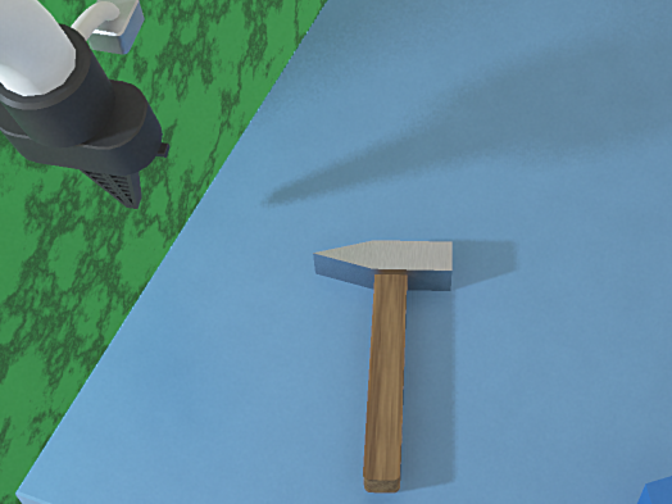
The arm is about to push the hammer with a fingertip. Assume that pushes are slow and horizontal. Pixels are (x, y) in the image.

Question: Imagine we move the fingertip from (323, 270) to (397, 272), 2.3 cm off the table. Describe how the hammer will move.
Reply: It slides along with almost no turn.
